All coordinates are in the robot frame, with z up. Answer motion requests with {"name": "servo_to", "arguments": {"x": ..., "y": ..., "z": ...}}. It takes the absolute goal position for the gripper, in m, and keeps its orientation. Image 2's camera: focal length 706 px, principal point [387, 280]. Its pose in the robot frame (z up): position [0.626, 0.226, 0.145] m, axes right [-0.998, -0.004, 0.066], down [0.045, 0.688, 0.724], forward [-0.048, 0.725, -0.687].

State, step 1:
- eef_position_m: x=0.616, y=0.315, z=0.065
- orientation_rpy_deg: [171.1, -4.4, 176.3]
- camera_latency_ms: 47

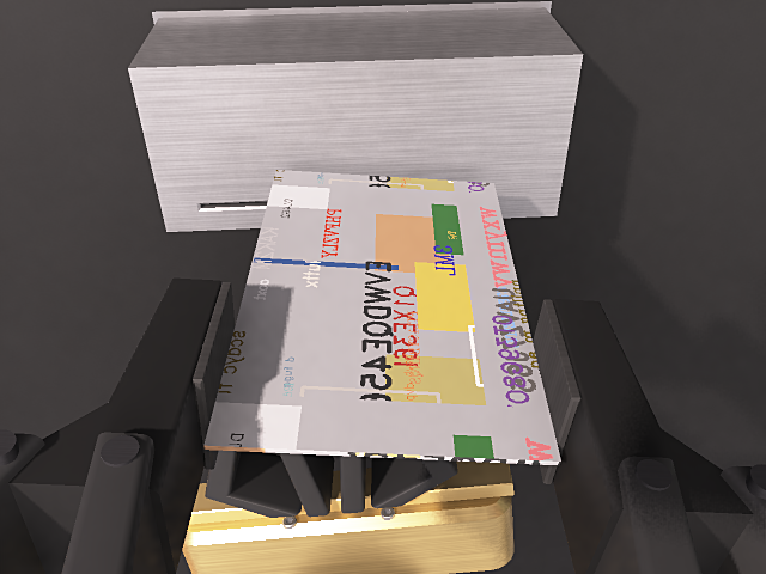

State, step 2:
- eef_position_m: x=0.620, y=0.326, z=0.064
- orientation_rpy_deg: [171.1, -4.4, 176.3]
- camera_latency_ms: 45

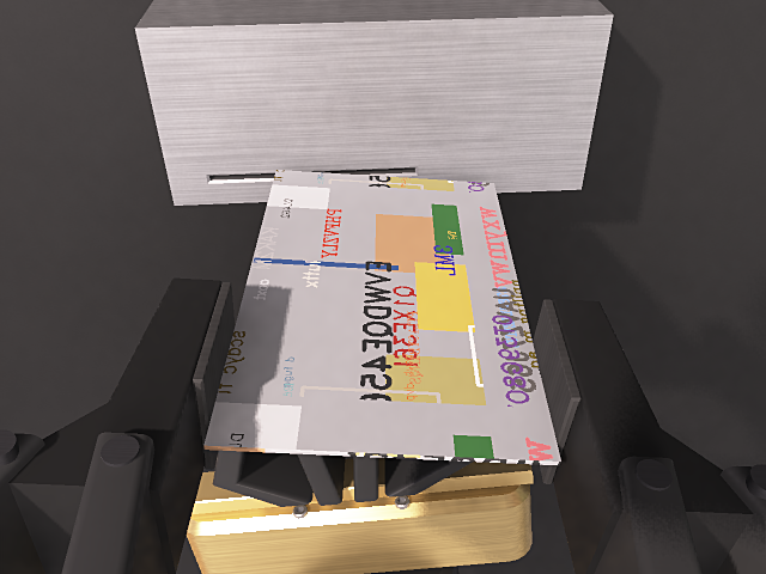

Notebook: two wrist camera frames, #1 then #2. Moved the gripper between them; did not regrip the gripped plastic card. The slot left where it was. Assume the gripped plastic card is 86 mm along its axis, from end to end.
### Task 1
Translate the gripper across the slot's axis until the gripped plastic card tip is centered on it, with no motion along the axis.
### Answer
{"name": "servo_to", "arguments": {"x": 0.638, "y": 0.331, "z": 0.065}}
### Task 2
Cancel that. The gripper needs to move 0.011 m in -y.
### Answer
{"name": "servo_to", "arguments": {"x": 0.620, "y": 0.315, "z": 0.064}}
